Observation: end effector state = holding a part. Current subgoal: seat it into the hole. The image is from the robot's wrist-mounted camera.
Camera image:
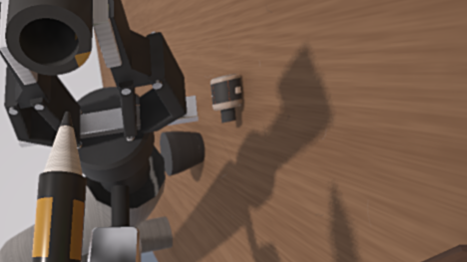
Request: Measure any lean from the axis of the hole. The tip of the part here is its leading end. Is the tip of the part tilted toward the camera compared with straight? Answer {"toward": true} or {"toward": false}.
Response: {"toward": true}
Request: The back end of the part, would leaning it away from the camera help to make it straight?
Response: No
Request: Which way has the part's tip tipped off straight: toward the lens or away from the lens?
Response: Toward the lens, by 11°.
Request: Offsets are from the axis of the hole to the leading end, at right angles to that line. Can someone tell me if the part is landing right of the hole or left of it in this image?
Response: It's landing right of it.
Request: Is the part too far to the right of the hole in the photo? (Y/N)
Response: Y
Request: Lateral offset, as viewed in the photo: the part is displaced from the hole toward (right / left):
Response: Right
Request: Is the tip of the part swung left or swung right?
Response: It's swung right.
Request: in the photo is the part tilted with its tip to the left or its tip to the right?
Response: right
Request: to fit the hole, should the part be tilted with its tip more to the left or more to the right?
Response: left
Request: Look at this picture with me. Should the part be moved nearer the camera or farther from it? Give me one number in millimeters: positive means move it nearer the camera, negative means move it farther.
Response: +1.7 mm
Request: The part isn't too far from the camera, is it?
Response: Yes, it is.
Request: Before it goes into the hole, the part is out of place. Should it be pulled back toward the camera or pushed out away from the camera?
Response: Pulled back
